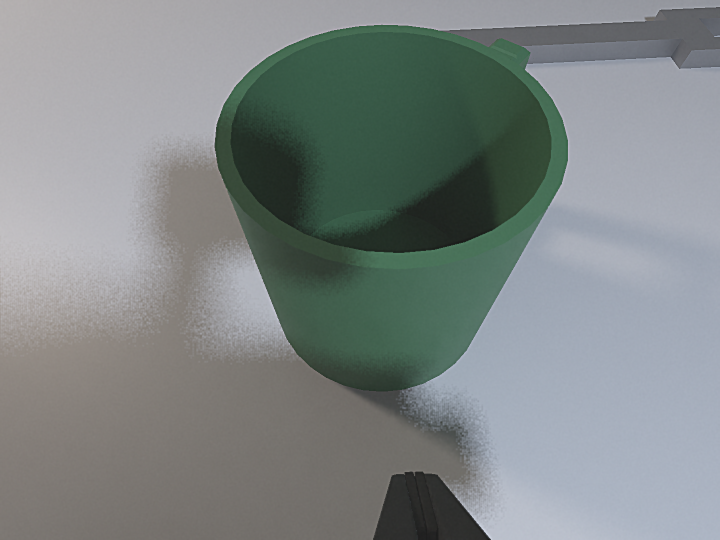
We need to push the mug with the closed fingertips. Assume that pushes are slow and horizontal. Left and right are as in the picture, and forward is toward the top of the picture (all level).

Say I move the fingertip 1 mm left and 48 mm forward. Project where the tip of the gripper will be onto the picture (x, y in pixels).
(400, 297)

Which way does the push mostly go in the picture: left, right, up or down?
up

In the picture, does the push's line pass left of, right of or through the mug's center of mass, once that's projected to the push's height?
Through it

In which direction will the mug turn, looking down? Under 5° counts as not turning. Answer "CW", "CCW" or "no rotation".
no rotation

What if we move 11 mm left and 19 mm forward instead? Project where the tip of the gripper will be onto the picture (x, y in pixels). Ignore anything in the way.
(366, 401)

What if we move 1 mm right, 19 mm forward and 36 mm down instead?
(401, 431)

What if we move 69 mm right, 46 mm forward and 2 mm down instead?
(645, 305)
